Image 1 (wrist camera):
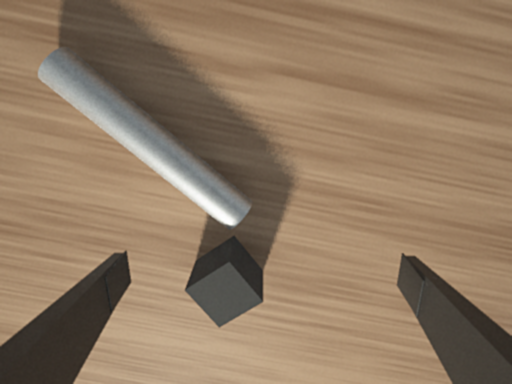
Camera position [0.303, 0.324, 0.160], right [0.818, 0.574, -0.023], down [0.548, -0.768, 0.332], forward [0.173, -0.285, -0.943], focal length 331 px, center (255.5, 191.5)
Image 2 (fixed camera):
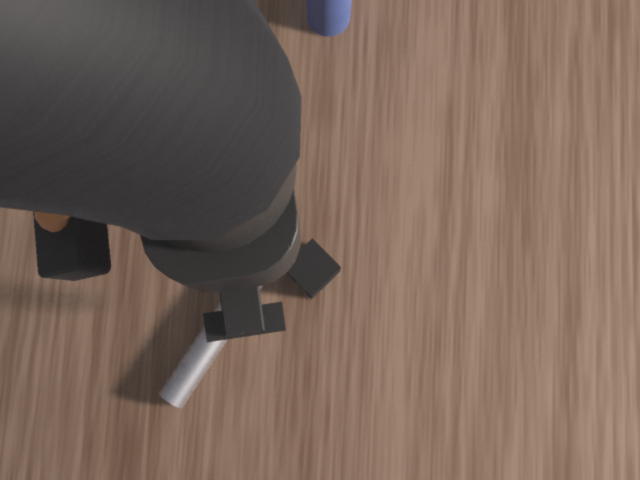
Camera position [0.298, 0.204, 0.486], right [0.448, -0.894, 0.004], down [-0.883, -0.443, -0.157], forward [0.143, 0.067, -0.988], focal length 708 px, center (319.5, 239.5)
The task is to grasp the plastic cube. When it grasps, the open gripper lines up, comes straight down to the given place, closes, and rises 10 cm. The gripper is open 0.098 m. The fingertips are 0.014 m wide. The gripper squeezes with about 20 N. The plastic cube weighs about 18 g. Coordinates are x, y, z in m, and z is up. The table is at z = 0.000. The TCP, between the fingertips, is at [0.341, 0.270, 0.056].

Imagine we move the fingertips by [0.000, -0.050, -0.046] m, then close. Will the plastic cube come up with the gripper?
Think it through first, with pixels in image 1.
Open fingertips: [119, 285] and [300, 287]
Their height above the table: 0.010 m
Way in: clear.
The fingers overlap it by 0.017 m from their tips.
Width at the pads: 0.034 m
Once gripped, the pads press on it about 10° from head-on.
Weight: about 18 g
Center of mass: [226, 279], 0.007 m horizontally from the middle of where it's gripped
The pads can hold that.
Answer: Yes.
